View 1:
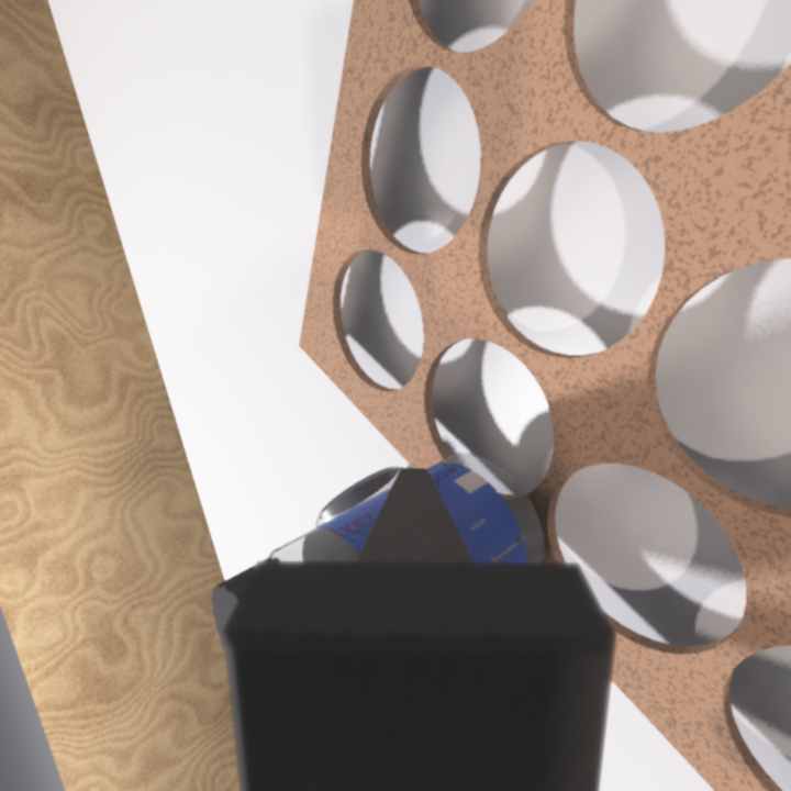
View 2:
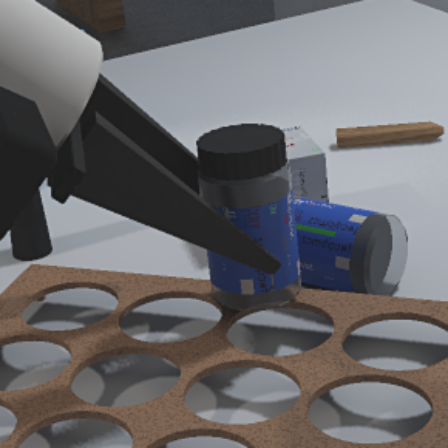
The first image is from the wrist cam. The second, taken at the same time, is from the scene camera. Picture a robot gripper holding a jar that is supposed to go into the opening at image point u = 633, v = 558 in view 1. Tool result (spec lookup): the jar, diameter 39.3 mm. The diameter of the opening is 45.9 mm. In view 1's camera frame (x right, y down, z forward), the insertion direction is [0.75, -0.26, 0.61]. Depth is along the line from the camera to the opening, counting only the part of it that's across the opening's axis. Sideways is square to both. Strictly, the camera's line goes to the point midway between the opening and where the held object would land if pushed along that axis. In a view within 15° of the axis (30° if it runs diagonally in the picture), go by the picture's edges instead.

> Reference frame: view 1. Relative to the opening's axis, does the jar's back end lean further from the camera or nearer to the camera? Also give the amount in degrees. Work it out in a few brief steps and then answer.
If it were straight, the jar would be seen about 49° from end-on
It's seen about 51° from end-on
Its back end leans 51 - 49 = 2° further from the camera, so its leading end points nearer to the camera
So: Further, 2°
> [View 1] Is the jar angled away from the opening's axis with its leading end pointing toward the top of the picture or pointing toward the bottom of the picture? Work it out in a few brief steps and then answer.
Leading end at [488, 516]
10 mm back along its center line: [464, 532]
If it were straight, that would be at [464, 530]
The difference has a component of 1.1 px toward the bottom of the picture
At about 3.84 px/mm, that's 1.1 / 3.84 = 0.3 mm
Its back end leans asin(0.3 / 10) = 2° that way, so its leading end points toward the top of the picture
So: Up
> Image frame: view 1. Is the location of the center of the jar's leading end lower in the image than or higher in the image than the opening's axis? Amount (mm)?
Higher, 28.0 mm
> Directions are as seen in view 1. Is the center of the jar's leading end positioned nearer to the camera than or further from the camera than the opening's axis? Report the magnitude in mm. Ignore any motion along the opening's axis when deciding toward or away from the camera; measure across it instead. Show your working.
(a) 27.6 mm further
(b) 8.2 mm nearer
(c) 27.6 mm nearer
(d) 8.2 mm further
View 1: leading end at [488, 516], opening at [633, 558]
View 2: leading end at [256, 292], opening at [170, 316]
Let g be the gap along the axis, d the offset away from view 1's camera, and s the offset downward in view 1
s ≈ -28.0 mm
In view 1 it looks 20.2 mm out along the axis: 0.65 g + 0.75 d + 0.11 s = 20.2
In view 2 it looks 5.6 mm out along the axis: 0.88 g + 0.38 d + 0.3 s = 5.6
Solving: g = 4.0 mm, d = 27.6 mm
So: a
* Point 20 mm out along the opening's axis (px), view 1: [586, 600]
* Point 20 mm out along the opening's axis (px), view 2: [164, 275]
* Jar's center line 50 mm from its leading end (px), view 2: [245, 187]
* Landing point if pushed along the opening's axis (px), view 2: [257, 300]
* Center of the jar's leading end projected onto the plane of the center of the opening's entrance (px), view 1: [497, 510]
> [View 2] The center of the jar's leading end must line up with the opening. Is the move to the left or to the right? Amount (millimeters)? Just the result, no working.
Left, 39.1 mm
